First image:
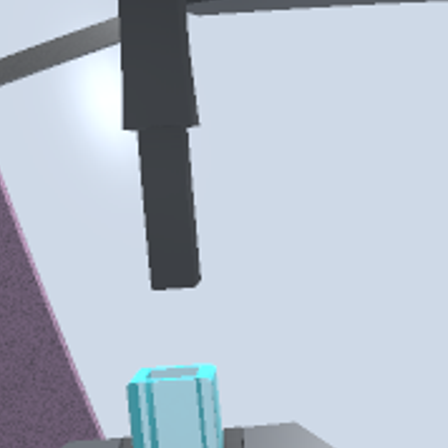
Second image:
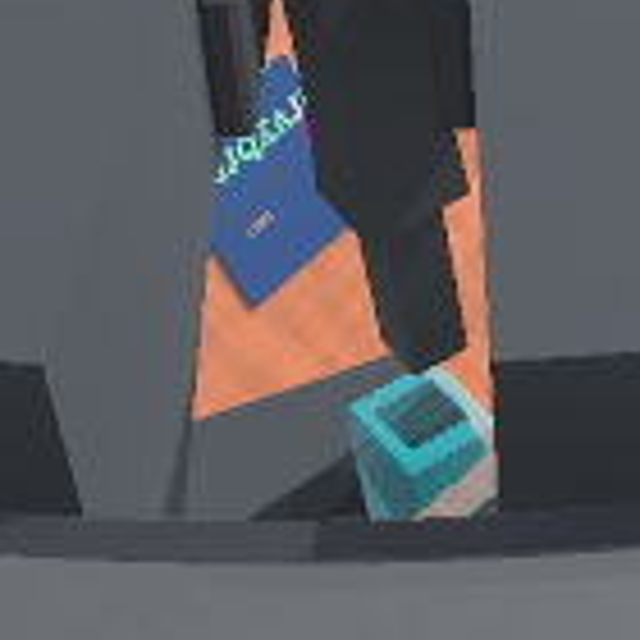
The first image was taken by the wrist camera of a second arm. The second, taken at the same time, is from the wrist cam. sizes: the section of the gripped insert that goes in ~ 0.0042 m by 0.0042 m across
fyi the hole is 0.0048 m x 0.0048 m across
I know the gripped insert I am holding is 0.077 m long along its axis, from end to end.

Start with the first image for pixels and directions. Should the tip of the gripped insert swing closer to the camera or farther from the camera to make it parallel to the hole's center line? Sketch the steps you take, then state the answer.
If it were straight, the gripped insert would be seen about 85° from end-on
It's seen about 83° from end-on
Its rear end leans 85 - 83 = 2° closer to the camera, so its tip points farther from the camera
So: closer
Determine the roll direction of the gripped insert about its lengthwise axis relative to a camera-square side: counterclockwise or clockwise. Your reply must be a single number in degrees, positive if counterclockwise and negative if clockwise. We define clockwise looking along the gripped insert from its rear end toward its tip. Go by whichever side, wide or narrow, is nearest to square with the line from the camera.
-9
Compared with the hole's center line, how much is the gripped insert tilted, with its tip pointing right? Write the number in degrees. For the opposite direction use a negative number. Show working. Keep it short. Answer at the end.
Tip at (176, 286)
20 mm back along its center line: (158, 75)
If it were straight, that would be at (159, 76)
The difference has a component of 1.3 px left
At about 10.59 px/mm, that's 1.3 / 10.59 = 0.1 mm
Its rear end leans asin(0.1 / 20) = 0° that way
So: 0
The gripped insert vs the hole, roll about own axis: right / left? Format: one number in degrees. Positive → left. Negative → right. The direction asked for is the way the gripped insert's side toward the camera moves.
3
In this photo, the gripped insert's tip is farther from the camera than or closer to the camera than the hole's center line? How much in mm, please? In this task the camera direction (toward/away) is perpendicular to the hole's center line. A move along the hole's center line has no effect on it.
farther, 0.5 mm
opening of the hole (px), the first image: (172, 372)
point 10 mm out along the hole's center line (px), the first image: (162, 268)
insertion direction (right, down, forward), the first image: [0.08, 1.00, 0.00]
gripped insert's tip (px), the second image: (424, 345)
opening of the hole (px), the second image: (420, 413)
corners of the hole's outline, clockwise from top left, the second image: (372, 409), (428, 378), (468, 417), (411, 450)
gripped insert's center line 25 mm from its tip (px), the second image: (369, 71)
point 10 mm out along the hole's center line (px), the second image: (404, 323)
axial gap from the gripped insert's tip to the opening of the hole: 8.2 mm
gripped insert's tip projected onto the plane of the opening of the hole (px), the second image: (436, 419)
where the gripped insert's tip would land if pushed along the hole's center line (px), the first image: (184, 370)
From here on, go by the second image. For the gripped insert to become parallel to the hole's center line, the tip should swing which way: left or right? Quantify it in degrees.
left, 2 degrees
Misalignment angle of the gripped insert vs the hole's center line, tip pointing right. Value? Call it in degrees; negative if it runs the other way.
2
